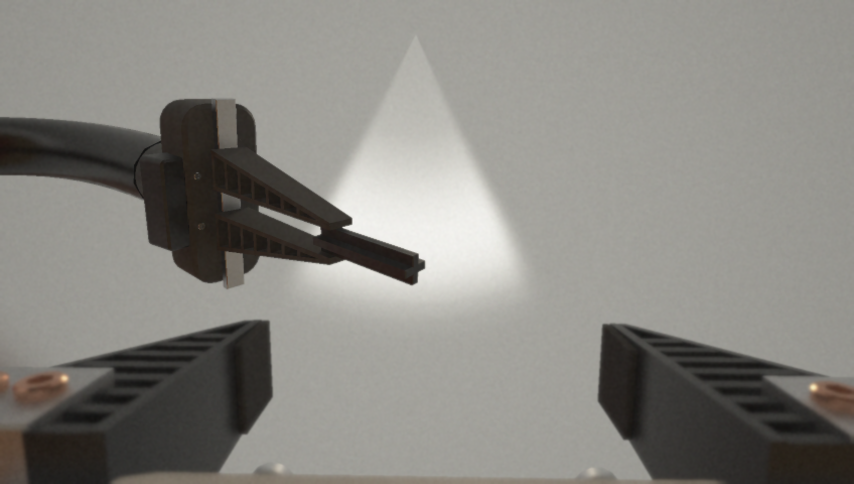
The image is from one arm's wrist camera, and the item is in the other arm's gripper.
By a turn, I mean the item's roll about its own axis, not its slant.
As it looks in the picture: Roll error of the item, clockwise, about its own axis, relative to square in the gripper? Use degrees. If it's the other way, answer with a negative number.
-4
